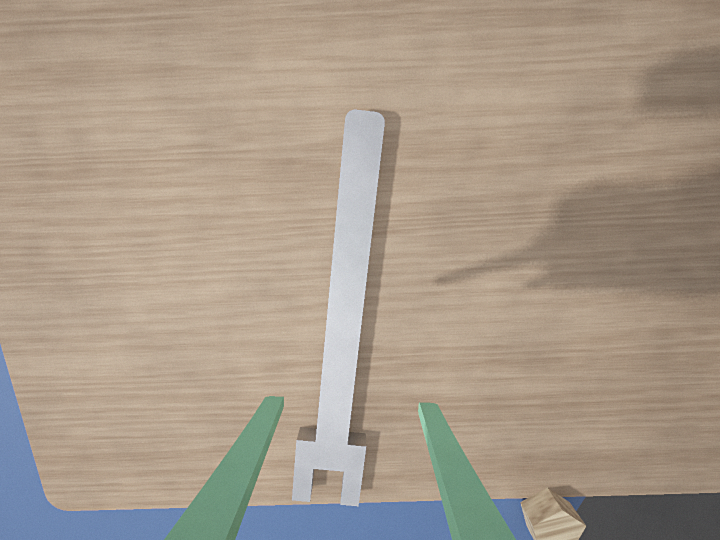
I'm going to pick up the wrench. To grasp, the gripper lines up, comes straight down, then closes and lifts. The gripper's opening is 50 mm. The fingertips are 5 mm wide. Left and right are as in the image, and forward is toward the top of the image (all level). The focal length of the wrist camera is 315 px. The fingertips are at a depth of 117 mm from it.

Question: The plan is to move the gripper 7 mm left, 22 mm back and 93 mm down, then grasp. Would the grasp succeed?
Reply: Yes

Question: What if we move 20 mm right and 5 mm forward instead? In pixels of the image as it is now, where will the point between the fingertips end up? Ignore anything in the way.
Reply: (407, 390)

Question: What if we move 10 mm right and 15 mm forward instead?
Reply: (379, 367)
